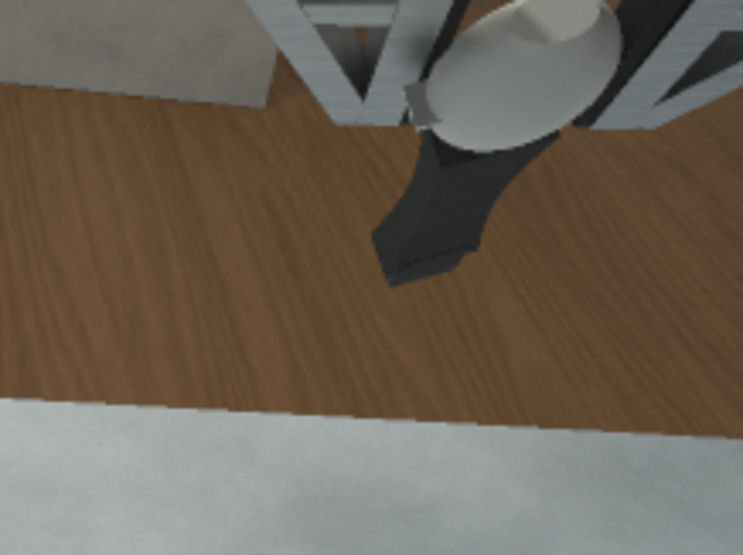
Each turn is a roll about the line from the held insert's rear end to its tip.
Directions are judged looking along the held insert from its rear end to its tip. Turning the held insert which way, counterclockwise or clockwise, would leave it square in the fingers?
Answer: clockwise
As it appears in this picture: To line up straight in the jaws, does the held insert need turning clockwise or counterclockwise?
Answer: clockwise
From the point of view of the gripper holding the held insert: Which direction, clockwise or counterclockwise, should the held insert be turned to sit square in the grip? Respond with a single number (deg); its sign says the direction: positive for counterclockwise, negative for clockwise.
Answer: -17
